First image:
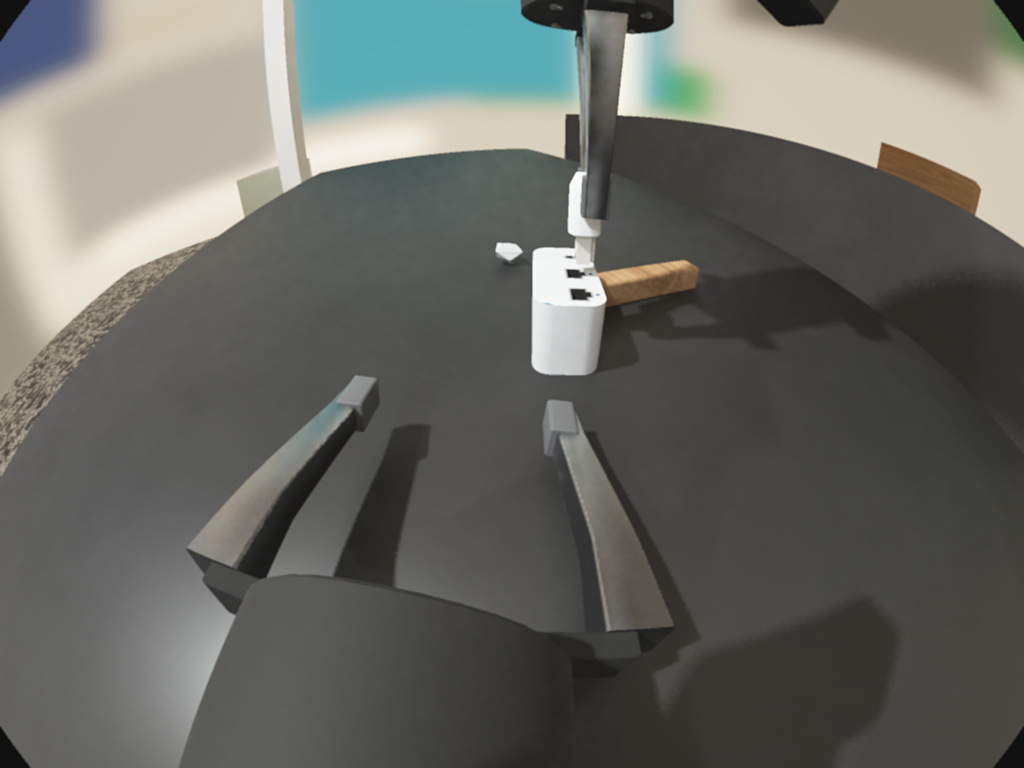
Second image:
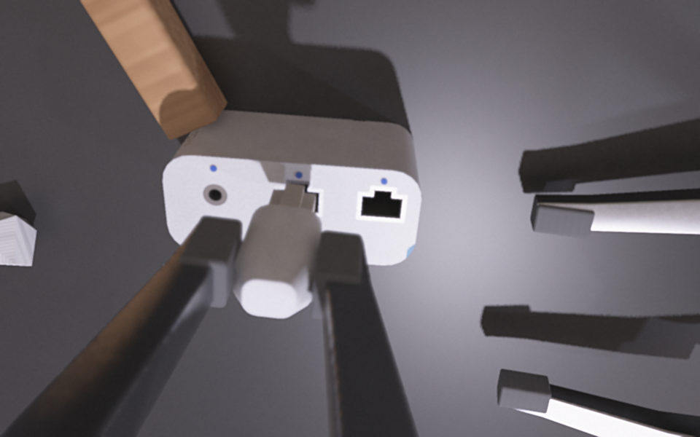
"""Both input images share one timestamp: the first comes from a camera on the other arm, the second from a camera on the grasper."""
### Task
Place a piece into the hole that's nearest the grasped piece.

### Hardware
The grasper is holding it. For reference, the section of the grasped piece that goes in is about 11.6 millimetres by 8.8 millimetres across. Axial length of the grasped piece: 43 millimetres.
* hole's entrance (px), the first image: (573, 273)
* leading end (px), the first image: (581, 260)
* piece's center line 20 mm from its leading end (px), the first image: (584, 221)
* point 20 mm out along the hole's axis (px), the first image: (576, 235)
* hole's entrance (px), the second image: (298, 201)
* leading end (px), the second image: (293, 201)
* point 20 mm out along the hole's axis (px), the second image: (289, 238)
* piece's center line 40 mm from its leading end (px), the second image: (271, 290)
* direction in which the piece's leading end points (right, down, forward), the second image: [0.02, -0.50, 0.86]
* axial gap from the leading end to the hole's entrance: 7.0 mm
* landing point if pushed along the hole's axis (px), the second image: (296, 189)
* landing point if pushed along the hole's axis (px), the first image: (580, 273)

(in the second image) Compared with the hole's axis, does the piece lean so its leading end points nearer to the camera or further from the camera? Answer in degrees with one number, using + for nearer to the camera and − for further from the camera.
0.0

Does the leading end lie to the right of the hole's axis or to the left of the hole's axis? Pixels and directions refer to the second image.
left

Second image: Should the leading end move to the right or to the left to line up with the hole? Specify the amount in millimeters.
right, 1.2 mm

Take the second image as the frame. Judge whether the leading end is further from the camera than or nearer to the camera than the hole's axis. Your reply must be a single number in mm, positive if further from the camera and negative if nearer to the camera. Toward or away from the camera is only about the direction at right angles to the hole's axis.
-3.5

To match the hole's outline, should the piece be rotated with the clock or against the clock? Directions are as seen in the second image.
against

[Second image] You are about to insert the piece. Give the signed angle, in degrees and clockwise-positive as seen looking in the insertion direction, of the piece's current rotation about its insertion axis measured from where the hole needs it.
+3.1°

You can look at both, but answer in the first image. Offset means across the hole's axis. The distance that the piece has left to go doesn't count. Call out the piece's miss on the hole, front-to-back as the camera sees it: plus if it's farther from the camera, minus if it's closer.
+1.0 mm

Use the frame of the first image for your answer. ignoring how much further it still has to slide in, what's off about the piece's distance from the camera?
it's too far
